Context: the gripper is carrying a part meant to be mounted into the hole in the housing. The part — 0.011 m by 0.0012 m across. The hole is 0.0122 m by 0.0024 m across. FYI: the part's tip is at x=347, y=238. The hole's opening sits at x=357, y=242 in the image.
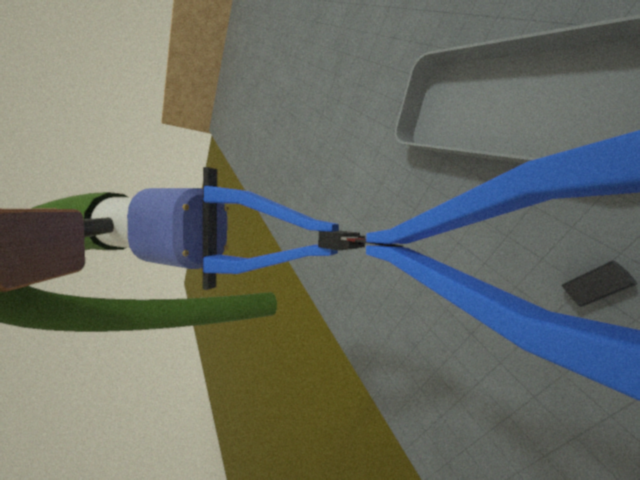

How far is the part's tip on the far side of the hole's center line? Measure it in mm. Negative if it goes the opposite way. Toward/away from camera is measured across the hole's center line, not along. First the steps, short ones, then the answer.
Tip at x=347, y=238, hole at x=357, y=242
Gap along the axis ≈ 1.1 mm
Pushed straight in, it lands at x=346, y=238
Its miss has a component of 11.4 px nearer to the camera
Scale that way ≈ 1.05 px/mm
Offset = 11.4 / 1.05 = 10.9 mm
Answer: -10.9
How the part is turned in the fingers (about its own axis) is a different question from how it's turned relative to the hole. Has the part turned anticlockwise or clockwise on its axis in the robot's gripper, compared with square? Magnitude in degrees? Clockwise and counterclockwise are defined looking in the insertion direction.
0 degrees
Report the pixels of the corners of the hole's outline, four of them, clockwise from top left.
x=351, y=240, x=363, y=239, x=363, y=243, x=351, y=244
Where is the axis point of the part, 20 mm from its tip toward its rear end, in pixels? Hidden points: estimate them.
x=376, y=243
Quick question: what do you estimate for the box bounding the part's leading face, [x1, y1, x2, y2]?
[341, 237, 354, 239]
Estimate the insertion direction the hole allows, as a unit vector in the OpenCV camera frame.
[-0.70, -0.09, 0.71]
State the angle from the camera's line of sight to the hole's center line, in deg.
54
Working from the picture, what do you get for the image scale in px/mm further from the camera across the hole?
1.0
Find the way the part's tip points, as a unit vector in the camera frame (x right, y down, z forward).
[-0.65, -0.11, 0.76]
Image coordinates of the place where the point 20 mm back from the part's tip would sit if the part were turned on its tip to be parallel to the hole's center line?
x=378, y=241
